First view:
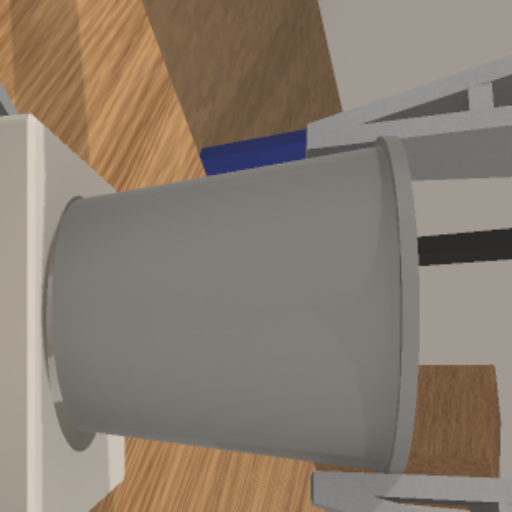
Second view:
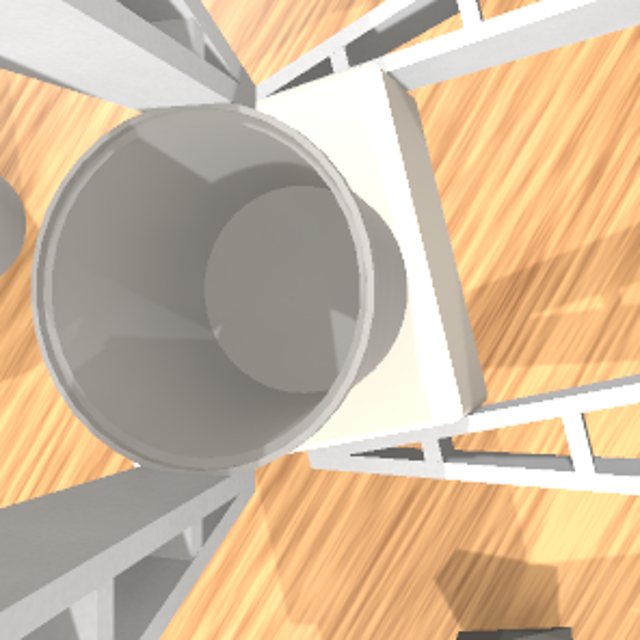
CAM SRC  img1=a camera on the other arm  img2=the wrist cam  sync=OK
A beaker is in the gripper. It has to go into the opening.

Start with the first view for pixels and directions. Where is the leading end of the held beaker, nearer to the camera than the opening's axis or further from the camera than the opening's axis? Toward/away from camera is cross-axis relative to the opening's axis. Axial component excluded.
Nearer
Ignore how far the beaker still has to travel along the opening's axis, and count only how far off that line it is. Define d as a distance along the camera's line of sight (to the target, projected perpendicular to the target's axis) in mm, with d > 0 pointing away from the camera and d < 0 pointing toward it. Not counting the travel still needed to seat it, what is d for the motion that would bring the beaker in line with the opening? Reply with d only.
6.2
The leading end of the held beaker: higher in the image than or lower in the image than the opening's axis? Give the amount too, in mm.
Higher, 1.7 mm
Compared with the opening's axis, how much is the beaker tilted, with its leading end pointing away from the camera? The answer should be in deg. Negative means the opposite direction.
0
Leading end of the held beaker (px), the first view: [85, 315]
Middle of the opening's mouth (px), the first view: [84, 324]
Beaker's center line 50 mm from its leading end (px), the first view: [385, 309]
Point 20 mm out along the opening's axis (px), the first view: [189, 323]
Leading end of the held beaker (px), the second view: [300, 289]
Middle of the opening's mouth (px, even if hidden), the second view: [272, 289]
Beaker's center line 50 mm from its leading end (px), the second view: [192, 289]
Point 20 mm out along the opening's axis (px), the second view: [233, 288]
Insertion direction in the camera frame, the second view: [0.38, 0.01, 0.93]
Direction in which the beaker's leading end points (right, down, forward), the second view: [0.37, 0.00, 0.93]
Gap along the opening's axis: 1.9 mm
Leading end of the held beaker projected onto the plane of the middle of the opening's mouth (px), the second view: [303, 289]
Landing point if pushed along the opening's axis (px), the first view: [75, 315]
